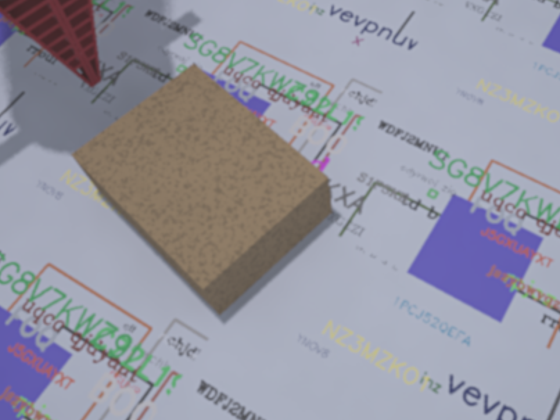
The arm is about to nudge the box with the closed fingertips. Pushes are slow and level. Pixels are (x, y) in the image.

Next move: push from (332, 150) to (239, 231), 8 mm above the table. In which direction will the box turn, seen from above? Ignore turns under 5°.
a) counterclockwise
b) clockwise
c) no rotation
b
